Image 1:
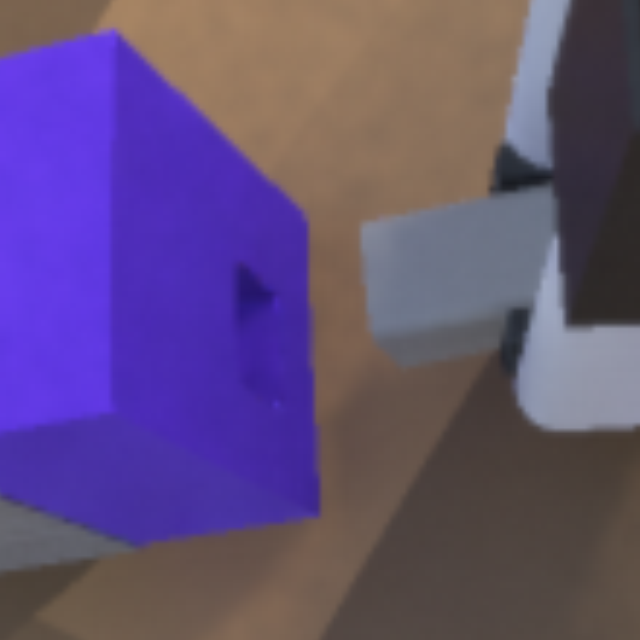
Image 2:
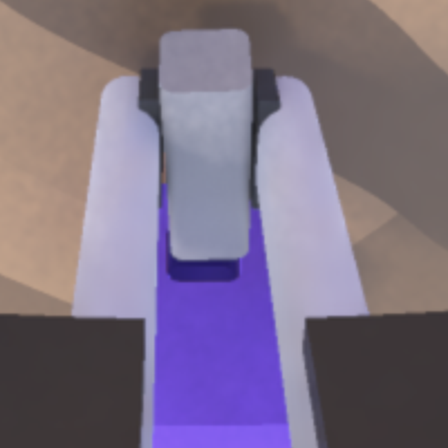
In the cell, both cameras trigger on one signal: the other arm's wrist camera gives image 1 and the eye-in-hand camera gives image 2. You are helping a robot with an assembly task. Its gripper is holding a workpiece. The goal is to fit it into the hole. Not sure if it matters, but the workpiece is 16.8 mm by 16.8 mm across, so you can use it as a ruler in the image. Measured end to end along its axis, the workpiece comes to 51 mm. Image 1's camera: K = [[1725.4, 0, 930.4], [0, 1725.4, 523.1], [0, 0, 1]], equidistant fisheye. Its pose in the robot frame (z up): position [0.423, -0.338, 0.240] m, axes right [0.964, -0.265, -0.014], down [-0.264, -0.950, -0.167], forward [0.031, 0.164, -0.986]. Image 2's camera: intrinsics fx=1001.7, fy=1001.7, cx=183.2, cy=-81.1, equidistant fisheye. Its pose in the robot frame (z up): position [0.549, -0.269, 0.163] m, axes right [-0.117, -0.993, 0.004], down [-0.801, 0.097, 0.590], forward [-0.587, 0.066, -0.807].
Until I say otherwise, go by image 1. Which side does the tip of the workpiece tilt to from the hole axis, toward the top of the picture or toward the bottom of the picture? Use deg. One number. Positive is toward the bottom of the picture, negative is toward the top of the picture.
2.2

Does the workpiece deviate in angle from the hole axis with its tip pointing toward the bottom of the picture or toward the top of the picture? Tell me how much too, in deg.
Down, 2.2°

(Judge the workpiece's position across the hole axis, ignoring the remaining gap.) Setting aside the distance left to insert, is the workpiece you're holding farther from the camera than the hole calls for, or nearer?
Nearer

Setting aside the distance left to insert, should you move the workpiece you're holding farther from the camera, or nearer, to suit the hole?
Farther

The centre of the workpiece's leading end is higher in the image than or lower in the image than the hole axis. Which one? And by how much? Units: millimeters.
Higher, 2.5 mm

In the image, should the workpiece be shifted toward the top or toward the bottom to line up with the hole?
Toward the bottom

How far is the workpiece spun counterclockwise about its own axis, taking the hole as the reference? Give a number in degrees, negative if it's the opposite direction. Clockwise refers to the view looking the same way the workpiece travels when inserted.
0.0

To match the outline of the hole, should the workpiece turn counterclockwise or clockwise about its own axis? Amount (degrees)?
0.0°

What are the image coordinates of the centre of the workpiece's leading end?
(383, 296)

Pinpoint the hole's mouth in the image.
(260, 336)

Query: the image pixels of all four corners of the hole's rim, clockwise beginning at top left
(235, 260), (280, 296), (285, 410), (238, 381)

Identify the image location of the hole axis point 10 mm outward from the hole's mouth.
(326, 325)

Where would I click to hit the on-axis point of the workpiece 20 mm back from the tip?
(528, 266)

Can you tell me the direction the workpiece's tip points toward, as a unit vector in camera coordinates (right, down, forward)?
[-0.98, 0.18, -0.04]

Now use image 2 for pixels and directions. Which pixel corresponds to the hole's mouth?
(203, 251)

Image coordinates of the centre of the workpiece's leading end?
(209, 228)

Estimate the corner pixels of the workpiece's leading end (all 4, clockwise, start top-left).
(171, 200), (245, 198), (249, 257), (170, 260)

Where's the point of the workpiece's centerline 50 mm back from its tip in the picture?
(205, 64)

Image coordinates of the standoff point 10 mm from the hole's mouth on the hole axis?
(204, 227)

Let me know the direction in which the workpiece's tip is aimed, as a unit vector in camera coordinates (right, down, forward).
[0.03, 0.82, 0.57]

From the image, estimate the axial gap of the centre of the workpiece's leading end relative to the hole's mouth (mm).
21.4 mm

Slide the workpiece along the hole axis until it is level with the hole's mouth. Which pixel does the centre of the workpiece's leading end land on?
(206, 281)

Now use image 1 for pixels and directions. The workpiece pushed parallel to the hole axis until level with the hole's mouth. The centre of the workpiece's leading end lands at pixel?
(236, 322)

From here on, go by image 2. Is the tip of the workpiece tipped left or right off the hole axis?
Right

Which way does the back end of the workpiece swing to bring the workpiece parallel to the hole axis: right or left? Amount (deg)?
Right, 2.8°
